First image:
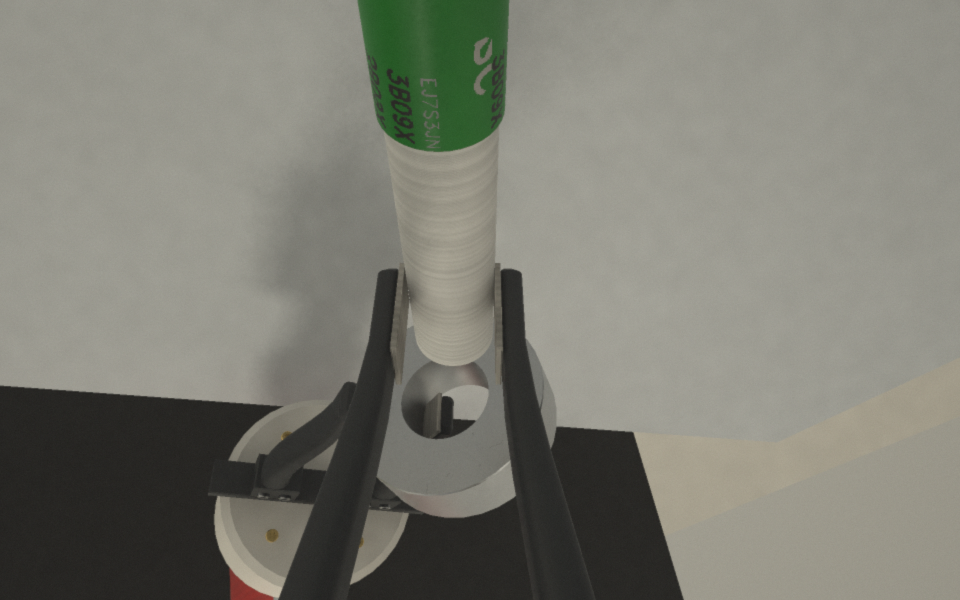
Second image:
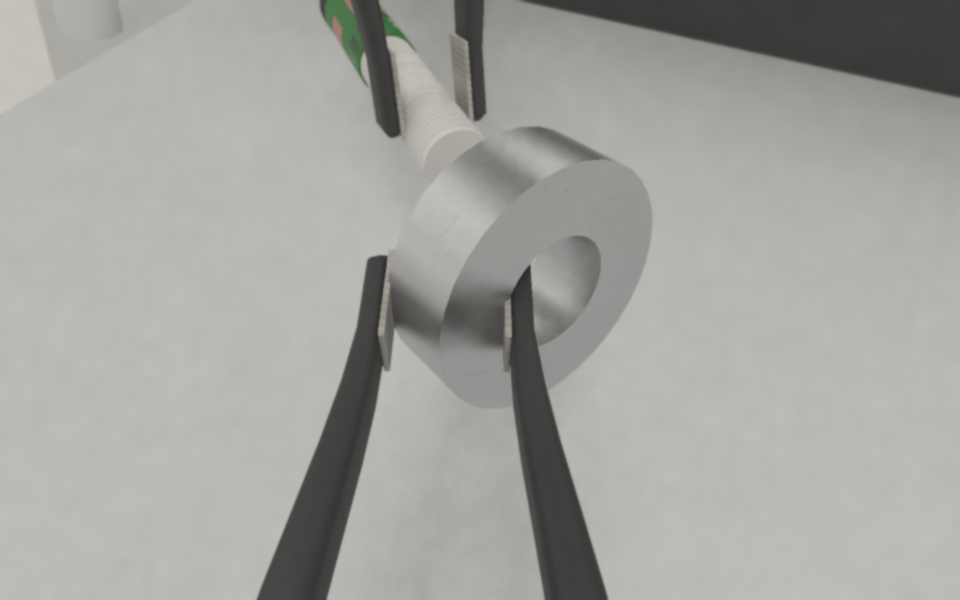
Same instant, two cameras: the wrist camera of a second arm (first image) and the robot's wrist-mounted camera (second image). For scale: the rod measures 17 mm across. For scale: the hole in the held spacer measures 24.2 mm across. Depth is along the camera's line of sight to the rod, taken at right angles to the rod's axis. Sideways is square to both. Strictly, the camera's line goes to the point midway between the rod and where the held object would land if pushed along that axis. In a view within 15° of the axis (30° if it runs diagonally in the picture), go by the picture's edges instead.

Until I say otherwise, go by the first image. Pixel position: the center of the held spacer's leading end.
(444, 396)

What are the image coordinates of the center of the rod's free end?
(454, 331)

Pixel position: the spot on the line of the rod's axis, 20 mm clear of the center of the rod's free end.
(456, 374)

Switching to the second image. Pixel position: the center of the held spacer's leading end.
(498, 252)

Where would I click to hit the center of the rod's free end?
(458, 162)

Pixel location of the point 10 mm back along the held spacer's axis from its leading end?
(530, 276)

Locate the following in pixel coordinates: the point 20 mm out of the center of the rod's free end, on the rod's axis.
(489, 206)

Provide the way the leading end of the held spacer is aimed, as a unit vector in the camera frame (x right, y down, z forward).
[-0.61, -0.50, 0.62]

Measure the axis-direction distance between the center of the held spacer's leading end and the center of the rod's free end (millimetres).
34.4 mm

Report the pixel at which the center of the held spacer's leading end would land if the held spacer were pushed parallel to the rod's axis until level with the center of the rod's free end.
(443, 170)

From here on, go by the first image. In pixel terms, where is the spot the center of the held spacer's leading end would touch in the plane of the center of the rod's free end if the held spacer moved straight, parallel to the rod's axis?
(437, 327)

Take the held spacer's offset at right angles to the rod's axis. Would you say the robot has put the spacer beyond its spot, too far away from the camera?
Yes

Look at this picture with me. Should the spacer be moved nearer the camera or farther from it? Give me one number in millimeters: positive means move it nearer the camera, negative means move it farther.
+1.5 mm

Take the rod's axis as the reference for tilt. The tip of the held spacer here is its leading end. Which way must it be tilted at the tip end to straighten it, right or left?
right

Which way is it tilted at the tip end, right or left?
left

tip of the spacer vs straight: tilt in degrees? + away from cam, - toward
+4°

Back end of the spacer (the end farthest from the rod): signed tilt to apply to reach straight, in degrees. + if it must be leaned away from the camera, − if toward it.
4°

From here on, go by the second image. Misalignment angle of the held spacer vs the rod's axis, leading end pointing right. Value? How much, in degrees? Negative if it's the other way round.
-16

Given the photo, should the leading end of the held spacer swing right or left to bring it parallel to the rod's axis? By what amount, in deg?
Right, 16°
